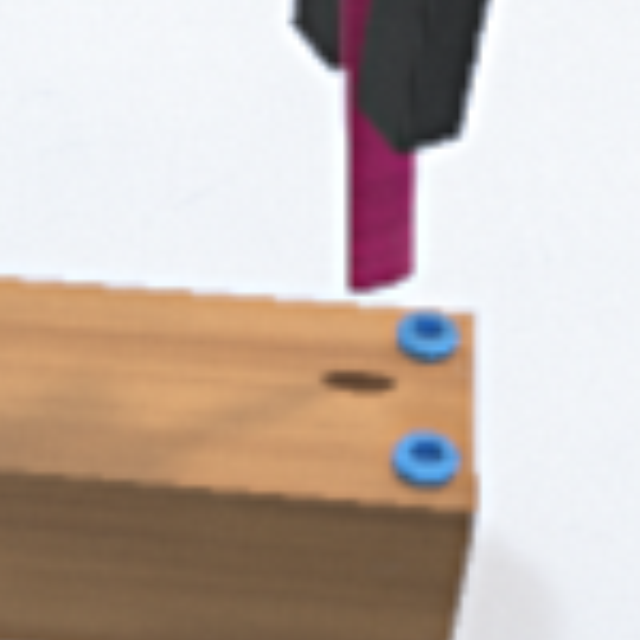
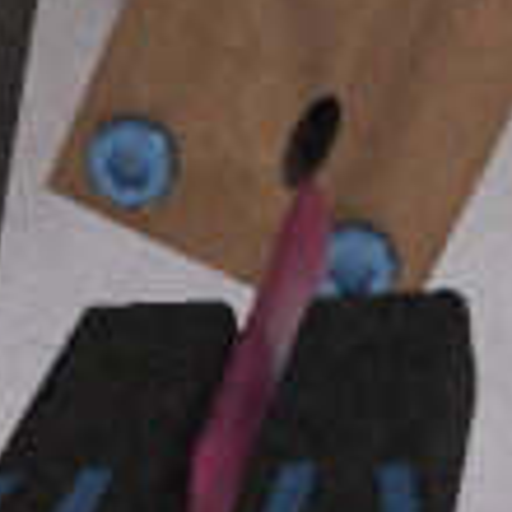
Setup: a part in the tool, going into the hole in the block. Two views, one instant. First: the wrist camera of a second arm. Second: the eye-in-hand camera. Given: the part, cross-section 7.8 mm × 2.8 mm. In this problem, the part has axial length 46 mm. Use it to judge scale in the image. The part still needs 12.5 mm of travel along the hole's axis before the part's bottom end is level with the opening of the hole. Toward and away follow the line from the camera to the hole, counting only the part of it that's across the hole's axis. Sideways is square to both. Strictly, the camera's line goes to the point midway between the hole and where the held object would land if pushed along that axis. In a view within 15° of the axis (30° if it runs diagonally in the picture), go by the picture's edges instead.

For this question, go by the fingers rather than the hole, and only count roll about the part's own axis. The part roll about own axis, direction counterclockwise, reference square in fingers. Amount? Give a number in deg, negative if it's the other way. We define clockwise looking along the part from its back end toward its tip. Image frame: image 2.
-3.9
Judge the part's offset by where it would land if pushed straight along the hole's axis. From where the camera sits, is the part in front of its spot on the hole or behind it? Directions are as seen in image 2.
behind
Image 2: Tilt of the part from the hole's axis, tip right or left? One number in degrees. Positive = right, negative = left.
-0.6
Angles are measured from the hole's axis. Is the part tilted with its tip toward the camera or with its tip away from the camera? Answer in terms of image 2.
It's tilted 5.2° with its tip away from the camera.
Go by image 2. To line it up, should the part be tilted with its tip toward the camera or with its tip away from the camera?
Tilt it 5.2° with its tip toward the camera.
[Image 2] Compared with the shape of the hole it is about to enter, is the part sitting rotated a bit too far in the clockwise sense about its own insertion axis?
No
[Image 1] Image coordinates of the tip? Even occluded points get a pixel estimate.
[381, 282]
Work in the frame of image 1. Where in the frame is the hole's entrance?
[359, 382]
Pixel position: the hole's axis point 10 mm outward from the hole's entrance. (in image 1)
[367, 315]
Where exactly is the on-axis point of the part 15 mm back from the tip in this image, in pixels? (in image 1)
[381, 170]
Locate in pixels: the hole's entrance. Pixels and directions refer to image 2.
[310, 143]
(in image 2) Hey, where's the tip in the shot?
[311, 233]
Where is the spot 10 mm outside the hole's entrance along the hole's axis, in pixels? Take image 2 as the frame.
[290, 189]
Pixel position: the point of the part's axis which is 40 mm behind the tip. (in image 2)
[234, 460]
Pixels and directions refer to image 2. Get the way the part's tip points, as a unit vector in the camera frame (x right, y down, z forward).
[-0.10, -0.20, 0.97]
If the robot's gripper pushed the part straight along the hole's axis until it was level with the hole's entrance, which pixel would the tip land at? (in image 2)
[334, 172]
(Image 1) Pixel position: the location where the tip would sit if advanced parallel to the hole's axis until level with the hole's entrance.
[371, 366]
